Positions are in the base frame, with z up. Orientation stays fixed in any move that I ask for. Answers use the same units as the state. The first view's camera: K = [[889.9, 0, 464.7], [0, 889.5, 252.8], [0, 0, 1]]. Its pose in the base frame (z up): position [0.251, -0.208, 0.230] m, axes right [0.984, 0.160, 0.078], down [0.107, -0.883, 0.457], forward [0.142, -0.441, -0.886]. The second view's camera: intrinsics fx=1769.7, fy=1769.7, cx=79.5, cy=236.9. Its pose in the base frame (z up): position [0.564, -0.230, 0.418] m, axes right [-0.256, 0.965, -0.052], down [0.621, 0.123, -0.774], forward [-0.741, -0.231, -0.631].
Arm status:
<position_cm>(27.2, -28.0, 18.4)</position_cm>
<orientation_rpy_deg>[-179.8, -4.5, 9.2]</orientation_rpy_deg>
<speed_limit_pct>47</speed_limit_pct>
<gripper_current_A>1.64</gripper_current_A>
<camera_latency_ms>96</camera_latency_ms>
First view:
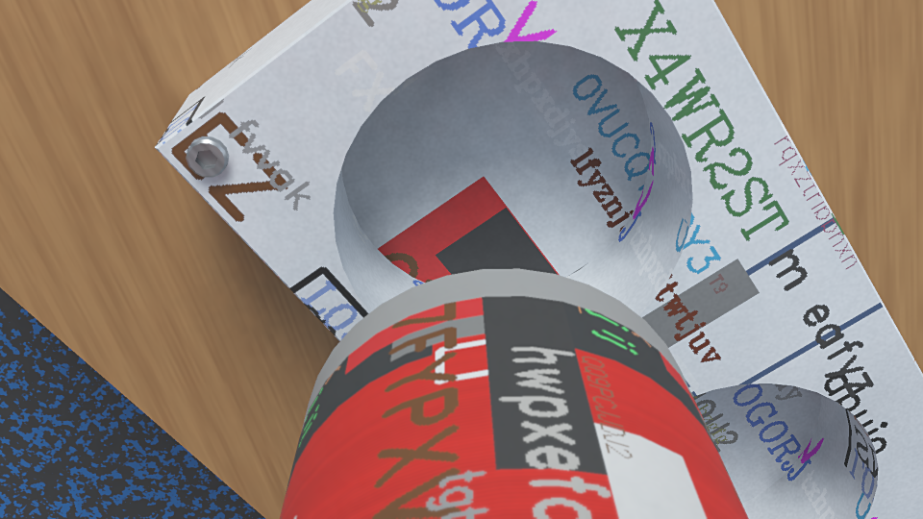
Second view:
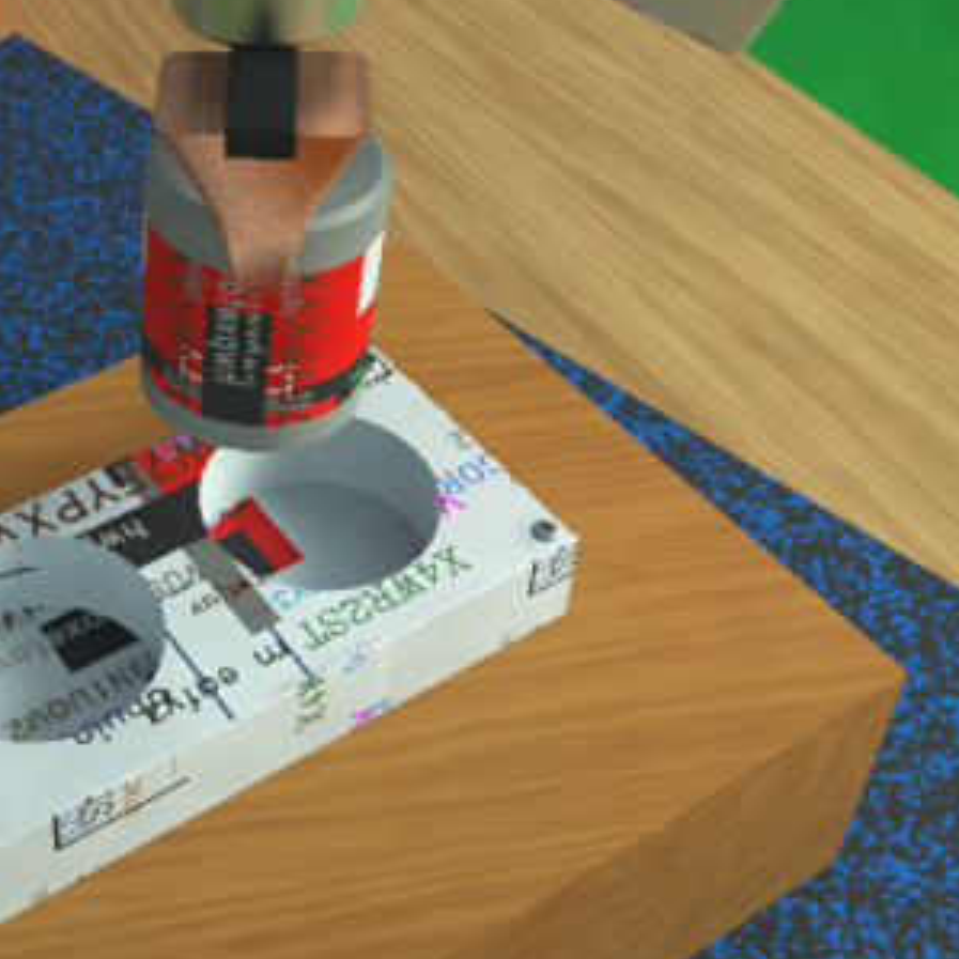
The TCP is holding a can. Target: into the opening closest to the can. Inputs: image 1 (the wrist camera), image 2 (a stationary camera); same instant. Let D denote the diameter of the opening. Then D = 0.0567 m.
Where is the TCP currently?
(27.2, -28.0, 18.4)
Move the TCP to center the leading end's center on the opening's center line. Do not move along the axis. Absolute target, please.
(27.5, -26.2, 18.4)
